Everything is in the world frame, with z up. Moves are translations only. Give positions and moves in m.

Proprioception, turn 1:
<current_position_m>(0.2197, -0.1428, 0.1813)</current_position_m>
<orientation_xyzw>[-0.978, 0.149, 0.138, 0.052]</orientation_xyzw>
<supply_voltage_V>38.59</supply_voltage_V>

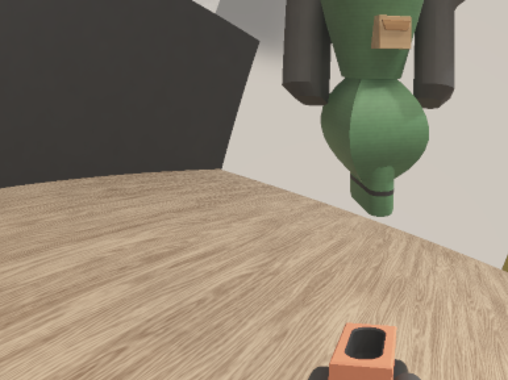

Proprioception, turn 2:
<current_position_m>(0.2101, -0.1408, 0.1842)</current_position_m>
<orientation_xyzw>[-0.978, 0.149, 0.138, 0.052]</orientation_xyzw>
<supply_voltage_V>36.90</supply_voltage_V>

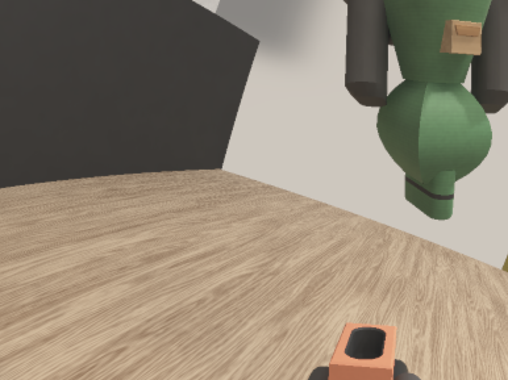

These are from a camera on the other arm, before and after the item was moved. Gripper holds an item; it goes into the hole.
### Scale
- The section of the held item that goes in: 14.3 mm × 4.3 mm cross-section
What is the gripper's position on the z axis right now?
0.1842 m
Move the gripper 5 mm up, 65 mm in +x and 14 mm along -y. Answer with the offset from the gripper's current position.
(0.0650, -0.0140, 0.0050)
